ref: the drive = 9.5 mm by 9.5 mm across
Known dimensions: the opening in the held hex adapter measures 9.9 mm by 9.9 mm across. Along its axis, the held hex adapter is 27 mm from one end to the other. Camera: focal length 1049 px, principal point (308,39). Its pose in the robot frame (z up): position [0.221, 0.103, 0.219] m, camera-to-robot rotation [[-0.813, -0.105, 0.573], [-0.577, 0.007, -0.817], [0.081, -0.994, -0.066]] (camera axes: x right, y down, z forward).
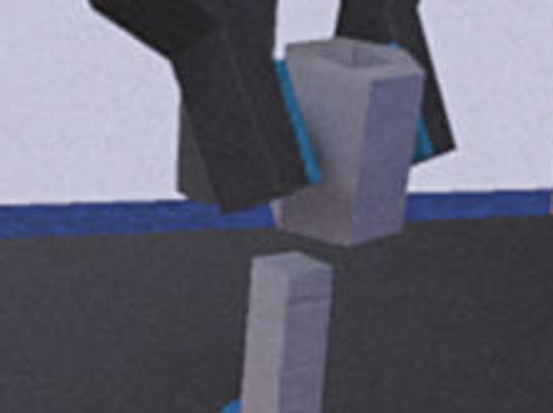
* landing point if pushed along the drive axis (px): (329,255)

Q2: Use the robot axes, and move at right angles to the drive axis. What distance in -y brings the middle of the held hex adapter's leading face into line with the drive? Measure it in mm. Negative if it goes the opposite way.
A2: -8.4

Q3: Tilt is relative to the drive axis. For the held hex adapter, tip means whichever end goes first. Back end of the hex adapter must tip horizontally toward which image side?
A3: Left
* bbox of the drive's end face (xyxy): [251, 252, 334, 274]

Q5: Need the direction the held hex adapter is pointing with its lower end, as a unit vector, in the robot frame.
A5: [0.14, -0.14, -0.98]
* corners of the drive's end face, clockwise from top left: (251,258), (296,252), (334,267), (288,274)

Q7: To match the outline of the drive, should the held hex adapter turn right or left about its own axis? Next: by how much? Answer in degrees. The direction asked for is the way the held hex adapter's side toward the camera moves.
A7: 1° left

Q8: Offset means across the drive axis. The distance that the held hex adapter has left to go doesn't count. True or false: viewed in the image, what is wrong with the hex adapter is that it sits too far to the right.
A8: True

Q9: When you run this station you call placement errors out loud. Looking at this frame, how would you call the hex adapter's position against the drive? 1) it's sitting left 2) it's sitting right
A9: 2

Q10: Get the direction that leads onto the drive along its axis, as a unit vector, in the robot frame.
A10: [0.00, 0.00, -1.00]
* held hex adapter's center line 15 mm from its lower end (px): (344,129)
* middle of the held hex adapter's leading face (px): (333,214)

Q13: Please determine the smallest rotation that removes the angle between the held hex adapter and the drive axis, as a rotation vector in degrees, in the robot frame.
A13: [8, 8, 0]

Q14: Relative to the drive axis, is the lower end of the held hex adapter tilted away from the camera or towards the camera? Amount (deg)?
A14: 11° away

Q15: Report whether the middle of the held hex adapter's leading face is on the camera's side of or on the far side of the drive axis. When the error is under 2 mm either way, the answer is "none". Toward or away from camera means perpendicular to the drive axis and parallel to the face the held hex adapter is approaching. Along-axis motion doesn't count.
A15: far side

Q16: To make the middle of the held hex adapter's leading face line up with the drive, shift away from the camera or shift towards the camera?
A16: towards
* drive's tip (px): (292,263)
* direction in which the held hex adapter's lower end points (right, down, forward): [-0.11, 0.96, 0.26]
